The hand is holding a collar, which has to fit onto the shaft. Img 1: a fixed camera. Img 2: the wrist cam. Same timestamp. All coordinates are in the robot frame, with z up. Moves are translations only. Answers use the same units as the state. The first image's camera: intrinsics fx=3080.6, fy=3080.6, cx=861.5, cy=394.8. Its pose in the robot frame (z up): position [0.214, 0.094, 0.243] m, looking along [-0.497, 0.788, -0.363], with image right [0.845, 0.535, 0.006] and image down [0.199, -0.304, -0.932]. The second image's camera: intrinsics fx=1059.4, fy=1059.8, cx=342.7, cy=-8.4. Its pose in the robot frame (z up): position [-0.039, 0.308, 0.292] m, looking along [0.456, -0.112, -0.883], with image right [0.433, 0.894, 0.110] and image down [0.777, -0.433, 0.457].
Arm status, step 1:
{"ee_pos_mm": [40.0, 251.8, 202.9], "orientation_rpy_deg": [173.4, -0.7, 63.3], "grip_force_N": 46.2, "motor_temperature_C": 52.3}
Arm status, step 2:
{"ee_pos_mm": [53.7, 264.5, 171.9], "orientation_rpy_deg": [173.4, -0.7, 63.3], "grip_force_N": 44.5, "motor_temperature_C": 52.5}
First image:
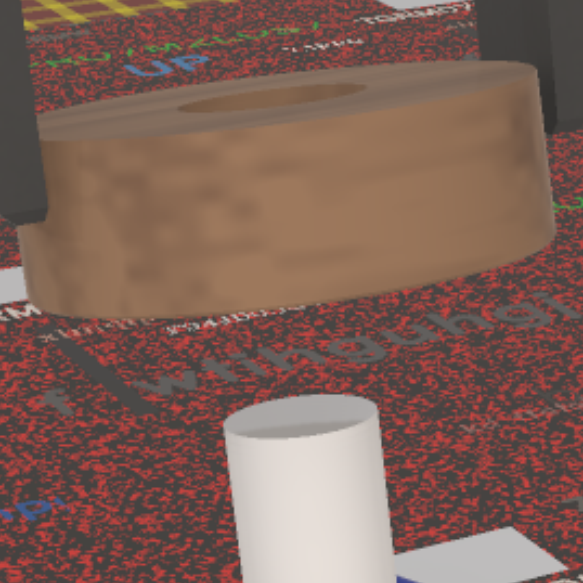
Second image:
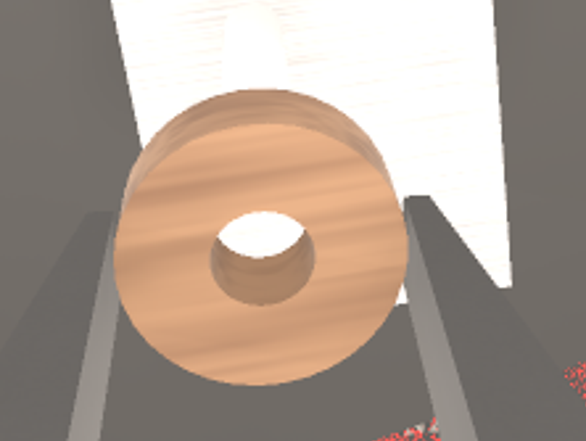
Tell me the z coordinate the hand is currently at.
171.9
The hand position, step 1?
[40.0, 251.8, 202.9]
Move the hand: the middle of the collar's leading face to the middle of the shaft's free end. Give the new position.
[52.1, 265.6, 158.5]
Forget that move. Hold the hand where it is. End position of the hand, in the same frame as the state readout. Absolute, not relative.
[53.7, 264.5, 171.9]
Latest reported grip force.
44.5 N
